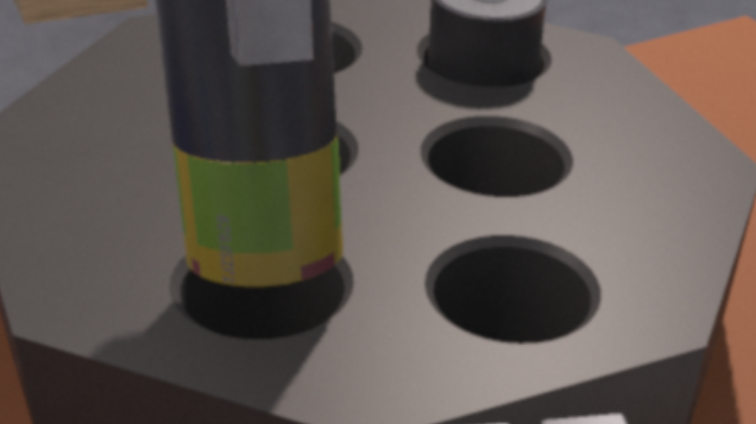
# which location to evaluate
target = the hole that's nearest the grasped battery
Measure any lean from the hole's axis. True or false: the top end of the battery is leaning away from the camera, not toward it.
True
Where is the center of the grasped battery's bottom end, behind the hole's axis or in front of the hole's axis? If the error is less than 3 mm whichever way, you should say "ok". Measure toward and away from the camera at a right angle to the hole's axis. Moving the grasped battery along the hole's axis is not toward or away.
ok
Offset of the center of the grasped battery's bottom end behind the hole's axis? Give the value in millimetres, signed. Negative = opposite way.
-2.0
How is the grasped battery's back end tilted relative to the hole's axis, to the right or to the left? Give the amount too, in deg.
left, 1.3 deg
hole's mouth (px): x=262, y=281
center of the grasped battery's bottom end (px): x=265, y=254
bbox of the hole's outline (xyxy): [178, 233, 344, 333]
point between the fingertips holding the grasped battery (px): x=248, y=30
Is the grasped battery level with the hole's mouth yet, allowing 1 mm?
no
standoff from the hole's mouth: 8.6 mm
